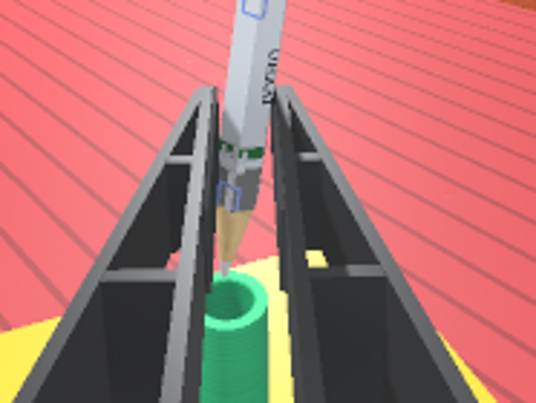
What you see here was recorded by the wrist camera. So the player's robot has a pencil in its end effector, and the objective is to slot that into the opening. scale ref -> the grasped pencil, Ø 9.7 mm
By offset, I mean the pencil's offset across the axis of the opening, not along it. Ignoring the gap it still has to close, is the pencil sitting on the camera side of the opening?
Yes
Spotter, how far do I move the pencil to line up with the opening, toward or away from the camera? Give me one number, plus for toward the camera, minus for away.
-5.6 mm
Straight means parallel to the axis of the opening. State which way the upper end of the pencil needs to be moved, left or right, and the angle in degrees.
Left, 8.4 degrees
